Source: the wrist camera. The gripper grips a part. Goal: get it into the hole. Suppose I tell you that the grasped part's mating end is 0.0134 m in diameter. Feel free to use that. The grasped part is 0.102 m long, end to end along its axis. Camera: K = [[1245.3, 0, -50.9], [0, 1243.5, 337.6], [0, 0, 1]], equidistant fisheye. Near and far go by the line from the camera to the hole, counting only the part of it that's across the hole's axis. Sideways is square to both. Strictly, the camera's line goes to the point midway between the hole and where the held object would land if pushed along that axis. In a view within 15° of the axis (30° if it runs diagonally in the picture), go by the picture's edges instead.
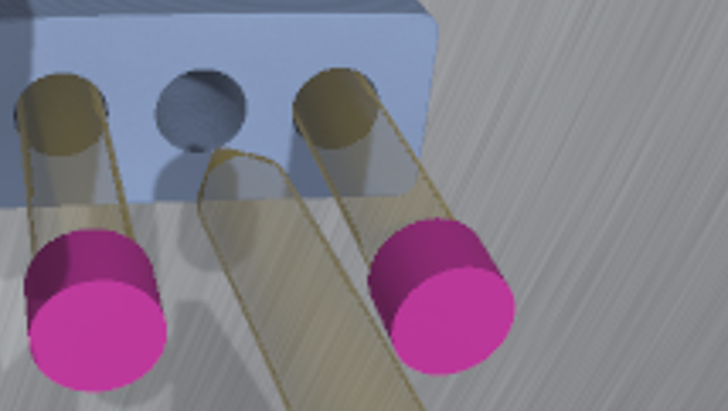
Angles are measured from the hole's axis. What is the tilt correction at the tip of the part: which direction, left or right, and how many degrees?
Right, 4°
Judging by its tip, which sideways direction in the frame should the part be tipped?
Right
